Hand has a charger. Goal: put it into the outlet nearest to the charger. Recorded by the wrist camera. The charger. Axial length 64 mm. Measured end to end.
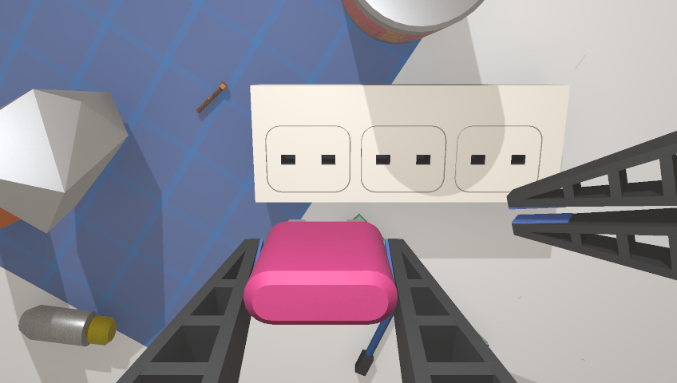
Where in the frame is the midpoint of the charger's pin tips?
[326, 224]
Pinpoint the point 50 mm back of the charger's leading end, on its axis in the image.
[321, 279]
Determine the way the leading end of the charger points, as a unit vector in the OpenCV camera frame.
[0.00, -0.24, 0.97]
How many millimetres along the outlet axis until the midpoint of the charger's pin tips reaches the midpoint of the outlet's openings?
Unclear when looking along the axis: roughly 59 to 86 mm. A side view would help.
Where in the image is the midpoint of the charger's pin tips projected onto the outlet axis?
[295, 198]
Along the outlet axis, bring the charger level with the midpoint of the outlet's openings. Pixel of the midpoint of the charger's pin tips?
[329, 177]
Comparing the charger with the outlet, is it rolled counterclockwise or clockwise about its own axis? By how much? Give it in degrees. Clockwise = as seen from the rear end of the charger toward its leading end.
0°
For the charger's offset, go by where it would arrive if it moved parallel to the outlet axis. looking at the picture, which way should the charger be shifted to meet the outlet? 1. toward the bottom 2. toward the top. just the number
2
